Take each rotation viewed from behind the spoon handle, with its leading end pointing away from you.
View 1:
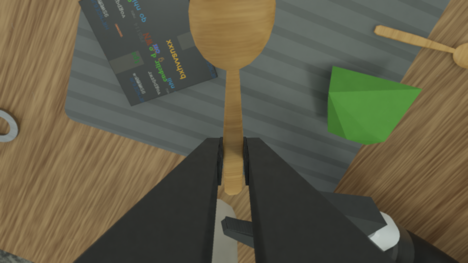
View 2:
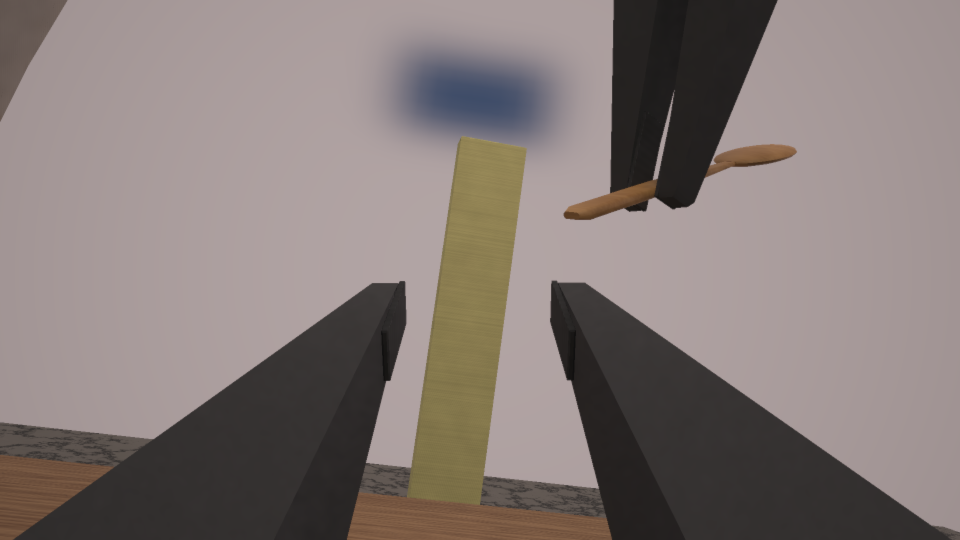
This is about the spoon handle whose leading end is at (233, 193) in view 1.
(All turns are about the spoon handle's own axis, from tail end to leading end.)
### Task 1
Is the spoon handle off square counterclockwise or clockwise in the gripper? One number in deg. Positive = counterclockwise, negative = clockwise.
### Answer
+8.4

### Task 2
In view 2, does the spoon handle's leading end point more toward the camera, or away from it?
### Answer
toward

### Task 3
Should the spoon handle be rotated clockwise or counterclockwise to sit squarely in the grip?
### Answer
clockwise
